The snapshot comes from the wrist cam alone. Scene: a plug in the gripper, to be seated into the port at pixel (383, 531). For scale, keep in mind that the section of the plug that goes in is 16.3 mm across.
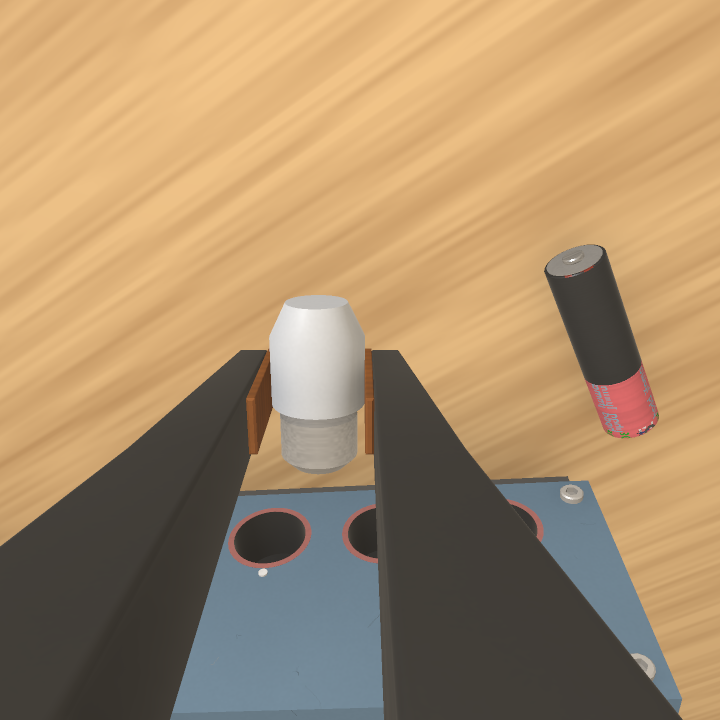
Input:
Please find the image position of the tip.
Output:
[319, 461]
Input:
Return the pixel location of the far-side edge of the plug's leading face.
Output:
[319, 450]
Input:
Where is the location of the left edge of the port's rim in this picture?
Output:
[348, 535]
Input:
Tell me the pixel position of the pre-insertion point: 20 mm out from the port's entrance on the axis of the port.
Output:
[378, 463]
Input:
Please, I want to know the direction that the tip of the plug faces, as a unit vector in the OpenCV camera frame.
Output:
[0.00, 0.95, 0.31]
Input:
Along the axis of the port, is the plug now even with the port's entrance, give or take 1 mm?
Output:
no
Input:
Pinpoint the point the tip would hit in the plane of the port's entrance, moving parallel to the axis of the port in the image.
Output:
[329, 534]
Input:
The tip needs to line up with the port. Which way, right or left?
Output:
right
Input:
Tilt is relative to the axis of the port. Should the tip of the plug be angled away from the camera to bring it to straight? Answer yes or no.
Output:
yes
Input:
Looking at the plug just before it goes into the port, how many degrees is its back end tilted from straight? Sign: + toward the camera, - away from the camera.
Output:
-11°
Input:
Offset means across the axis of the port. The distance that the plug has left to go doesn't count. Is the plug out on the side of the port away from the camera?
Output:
Yes
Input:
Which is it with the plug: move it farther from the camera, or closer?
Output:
Move it closer to the camera, 1.2 mm.
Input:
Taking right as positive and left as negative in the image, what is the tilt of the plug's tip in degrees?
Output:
-5°
